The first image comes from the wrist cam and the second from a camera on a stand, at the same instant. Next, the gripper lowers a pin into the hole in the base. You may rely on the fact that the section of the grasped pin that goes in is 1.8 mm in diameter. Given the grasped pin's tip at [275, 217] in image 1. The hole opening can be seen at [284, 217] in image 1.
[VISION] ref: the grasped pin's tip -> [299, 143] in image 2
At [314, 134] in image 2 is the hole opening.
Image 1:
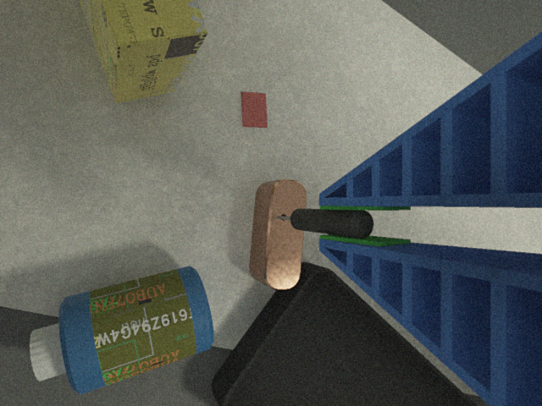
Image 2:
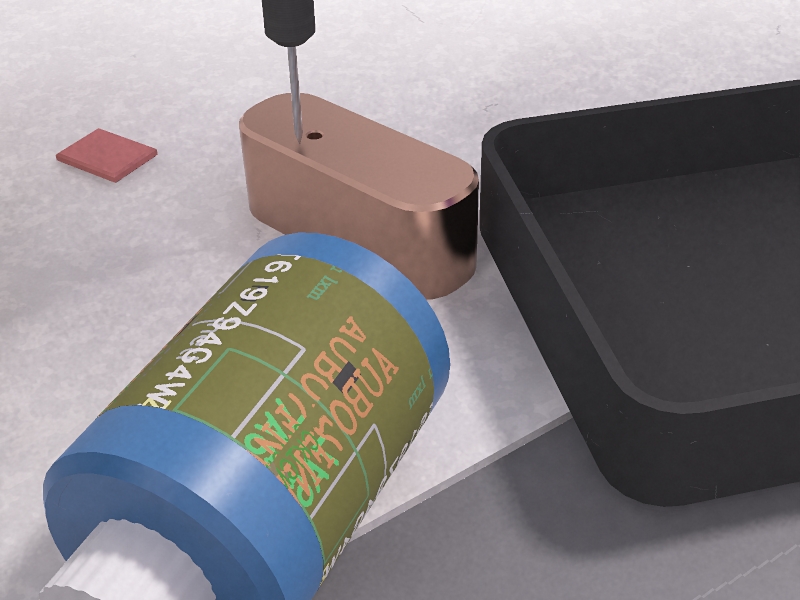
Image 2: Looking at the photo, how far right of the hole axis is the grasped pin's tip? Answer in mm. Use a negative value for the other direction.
-3
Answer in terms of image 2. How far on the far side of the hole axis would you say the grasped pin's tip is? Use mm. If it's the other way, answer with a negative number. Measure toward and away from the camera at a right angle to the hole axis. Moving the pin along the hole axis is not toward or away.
-4
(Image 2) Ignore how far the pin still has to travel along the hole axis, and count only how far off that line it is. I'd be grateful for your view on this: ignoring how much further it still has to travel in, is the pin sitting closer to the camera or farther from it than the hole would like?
closer
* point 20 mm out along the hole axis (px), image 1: [302, 218]
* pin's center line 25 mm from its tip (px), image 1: [298, 219]
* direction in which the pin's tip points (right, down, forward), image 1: [-0.42, 0.00, 0.91]
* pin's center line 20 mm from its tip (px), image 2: [292, 58]
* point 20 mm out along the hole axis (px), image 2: [307, 50]
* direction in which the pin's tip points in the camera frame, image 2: [0.02, 0.78, 0.62]
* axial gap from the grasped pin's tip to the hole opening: 0 mm
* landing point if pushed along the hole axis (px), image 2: [299, 144]
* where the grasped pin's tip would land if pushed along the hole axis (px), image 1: [275, 217]
